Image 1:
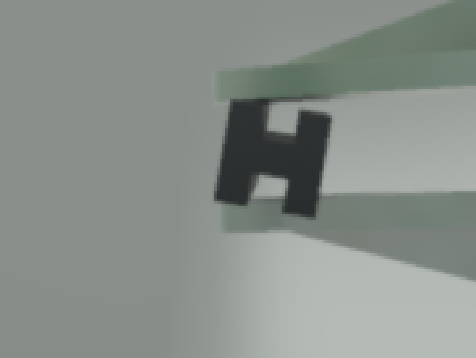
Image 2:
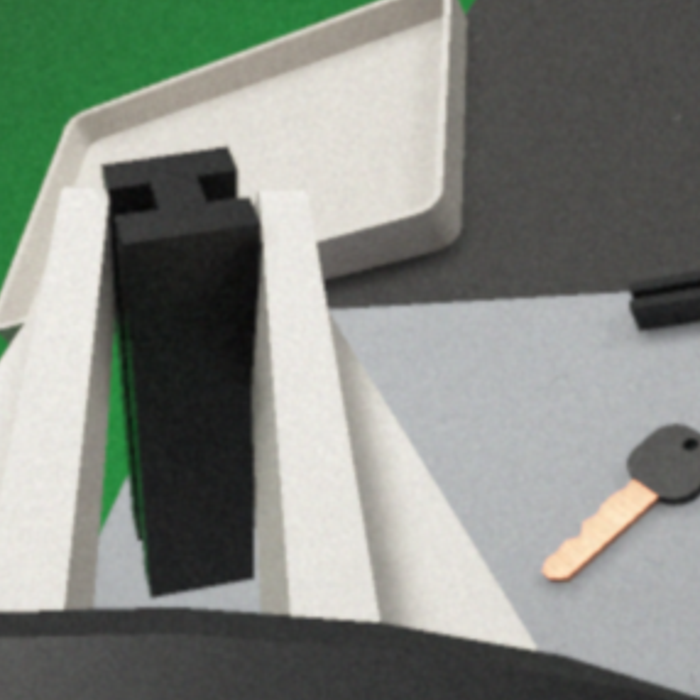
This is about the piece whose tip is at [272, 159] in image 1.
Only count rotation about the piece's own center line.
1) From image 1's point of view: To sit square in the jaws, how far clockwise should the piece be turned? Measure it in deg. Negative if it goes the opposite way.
-13
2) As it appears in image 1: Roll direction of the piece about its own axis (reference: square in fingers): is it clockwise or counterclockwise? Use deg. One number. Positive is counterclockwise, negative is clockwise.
-13
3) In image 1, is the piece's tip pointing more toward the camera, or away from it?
toward
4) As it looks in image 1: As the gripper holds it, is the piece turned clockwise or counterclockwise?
clockwise
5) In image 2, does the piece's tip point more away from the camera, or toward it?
away
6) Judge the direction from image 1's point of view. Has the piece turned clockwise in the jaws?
yes
